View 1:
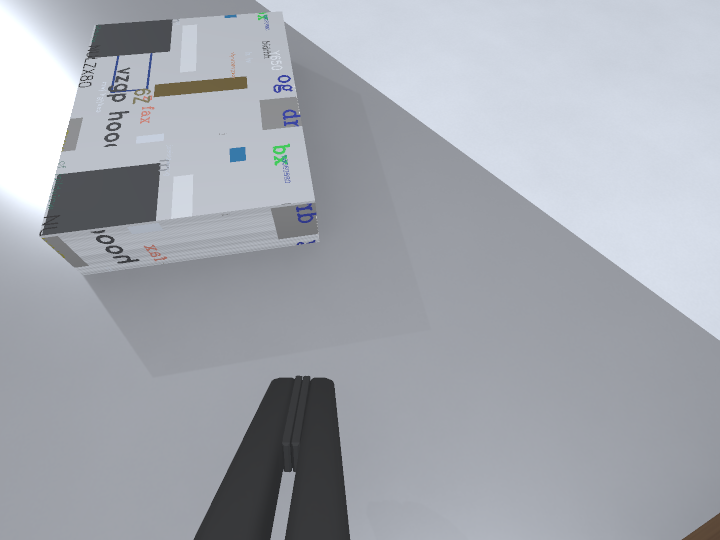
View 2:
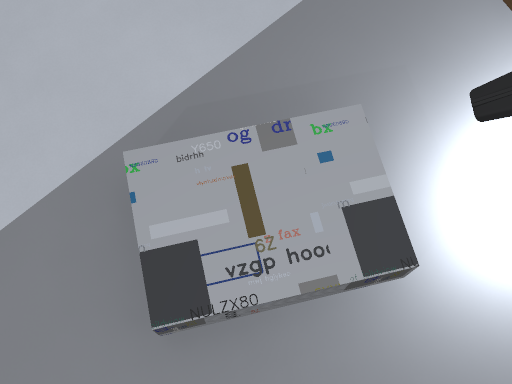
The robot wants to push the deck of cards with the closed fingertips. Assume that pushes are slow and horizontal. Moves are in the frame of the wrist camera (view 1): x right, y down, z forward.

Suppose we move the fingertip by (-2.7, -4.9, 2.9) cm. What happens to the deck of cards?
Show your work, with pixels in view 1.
The push goes from (303, 387) to (223, 186).
In view 1, it goes mostly up.
The center of mass is at (197, 123). Projected to the push's height, it's at (192, 112).
The push's line passes through the center of mass.
Pushing up, through the center of mass, slides it with almost no turn.
Answer: It slides along with almost no turn.

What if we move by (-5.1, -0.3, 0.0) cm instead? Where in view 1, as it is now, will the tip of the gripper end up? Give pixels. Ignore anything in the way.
(66, 373)

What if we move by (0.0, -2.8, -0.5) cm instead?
(300, 254)

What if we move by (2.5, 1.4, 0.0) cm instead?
(420, 452)

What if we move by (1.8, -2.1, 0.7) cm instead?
(385, 288)

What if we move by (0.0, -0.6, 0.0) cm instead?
(303, 361)
